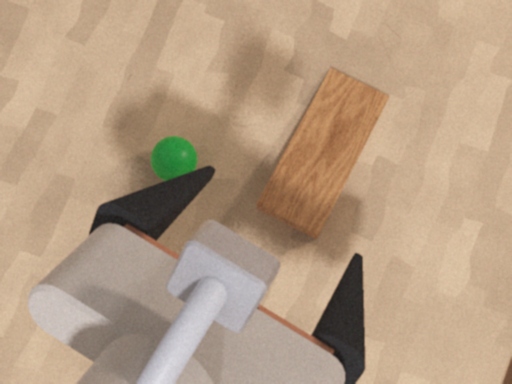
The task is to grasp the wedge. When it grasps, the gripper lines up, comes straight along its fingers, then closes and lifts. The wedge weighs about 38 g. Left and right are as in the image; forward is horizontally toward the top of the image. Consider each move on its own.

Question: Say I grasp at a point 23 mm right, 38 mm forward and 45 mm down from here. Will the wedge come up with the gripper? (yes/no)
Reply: yes

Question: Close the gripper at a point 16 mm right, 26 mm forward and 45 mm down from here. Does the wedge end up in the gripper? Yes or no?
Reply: Yes

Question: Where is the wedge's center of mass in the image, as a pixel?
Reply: [315, 167]

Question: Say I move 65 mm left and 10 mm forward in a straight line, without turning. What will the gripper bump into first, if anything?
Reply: Nothing

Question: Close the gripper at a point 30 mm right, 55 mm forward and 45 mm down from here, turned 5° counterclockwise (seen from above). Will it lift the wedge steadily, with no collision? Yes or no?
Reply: Yes

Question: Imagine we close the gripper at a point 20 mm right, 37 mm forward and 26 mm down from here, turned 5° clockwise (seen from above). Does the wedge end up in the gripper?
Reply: No.

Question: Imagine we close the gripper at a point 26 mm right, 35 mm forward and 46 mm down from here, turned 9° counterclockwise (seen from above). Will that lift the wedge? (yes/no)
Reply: yes

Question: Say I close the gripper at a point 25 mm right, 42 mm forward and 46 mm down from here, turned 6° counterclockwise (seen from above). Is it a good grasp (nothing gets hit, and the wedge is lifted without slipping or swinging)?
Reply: Yes.

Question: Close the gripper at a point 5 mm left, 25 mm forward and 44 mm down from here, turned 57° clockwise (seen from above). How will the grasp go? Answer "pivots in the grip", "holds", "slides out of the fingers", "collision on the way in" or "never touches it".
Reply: slides out of the fingers

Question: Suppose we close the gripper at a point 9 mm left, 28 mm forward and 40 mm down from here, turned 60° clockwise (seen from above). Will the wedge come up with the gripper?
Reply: No.
